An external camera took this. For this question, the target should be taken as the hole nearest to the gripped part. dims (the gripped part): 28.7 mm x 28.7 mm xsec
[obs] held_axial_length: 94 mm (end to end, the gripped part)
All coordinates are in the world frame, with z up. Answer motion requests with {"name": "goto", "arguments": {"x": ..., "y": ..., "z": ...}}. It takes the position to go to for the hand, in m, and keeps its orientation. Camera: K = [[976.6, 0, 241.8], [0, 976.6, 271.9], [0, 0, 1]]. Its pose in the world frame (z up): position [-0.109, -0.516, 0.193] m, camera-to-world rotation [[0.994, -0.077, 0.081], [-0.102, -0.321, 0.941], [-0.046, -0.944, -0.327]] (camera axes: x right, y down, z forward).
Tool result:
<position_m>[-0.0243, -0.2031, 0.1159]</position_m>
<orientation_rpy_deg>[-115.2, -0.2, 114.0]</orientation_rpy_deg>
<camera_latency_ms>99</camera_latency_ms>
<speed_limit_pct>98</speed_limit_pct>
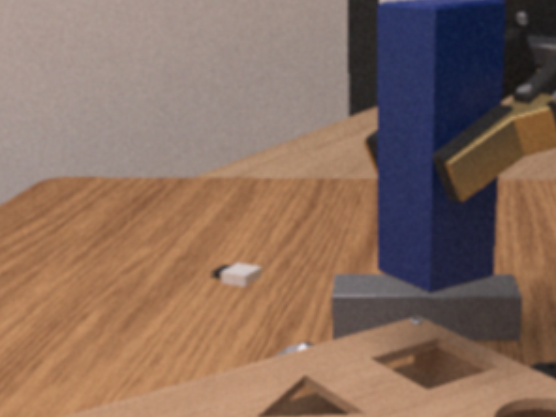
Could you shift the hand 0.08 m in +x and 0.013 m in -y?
{"name": "goto", "arguments": {"x": 0.0557, "y": -0.2161, "z": 0.1159}}
